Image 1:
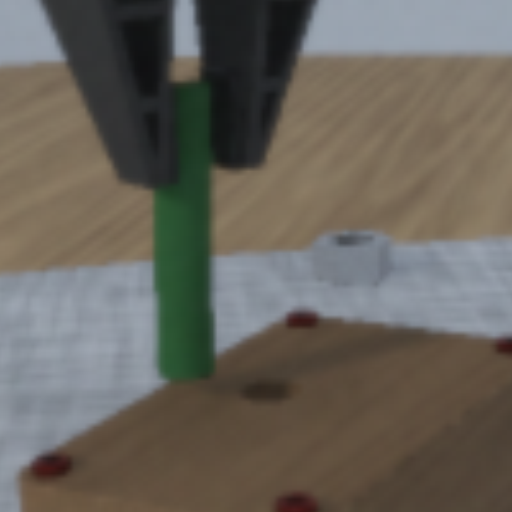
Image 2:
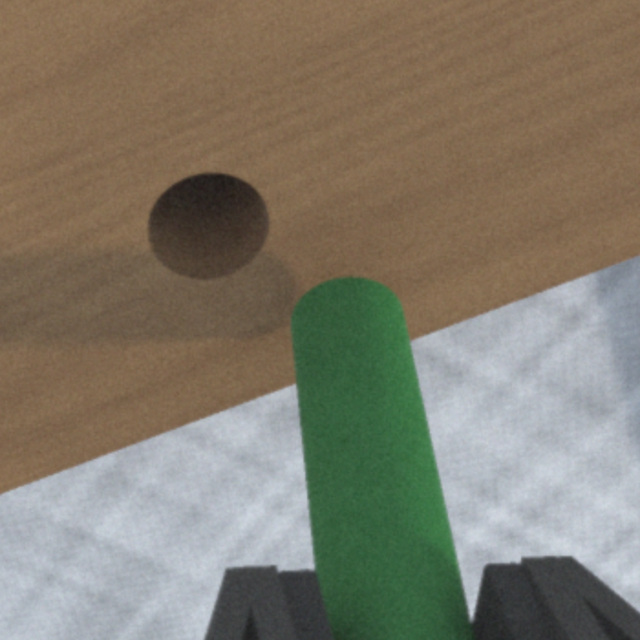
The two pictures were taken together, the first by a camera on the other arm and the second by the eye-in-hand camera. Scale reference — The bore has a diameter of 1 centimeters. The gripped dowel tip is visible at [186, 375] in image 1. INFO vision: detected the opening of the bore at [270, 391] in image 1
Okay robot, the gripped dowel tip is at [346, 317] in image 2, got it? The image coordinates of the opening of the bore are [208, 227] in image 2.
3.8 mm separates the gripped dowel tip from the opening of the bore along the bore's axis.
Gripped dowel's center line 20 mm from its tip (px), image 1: [183, 249]
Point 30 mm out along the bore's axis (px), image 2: [262, 469]
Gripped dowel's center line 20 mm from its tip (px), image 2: [374, 496]
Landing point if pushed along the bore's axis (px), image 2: [337, 293]
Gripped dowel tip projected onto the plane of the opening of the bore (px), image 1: [188, 398]
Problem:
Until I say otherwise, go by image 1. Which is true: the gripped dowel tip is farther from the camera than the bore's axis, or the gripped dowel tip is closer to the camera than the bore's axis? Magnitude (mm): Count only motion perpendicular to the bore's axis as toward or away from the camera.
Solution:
0.4 mm closer
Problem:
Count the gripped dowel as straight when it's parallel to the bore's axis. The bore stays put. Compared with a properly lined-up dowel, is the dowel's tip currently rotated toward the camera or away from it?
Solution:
The tip is rotated 7° toward the camera.
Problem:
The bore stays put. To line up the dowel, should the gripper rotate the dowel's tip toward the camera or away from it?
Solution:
Rotate the tip 7° away from the camera.
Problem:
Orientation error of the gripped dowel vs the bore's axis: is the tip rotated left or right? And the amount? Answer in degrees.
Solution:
2 deg left
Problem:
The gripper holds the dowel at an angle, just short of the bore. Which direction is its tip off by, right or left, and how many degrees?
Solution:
Left, 2 degrees
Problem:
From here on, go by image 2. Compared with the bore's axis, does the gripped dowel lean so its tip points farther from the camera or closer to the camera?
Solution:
Closer
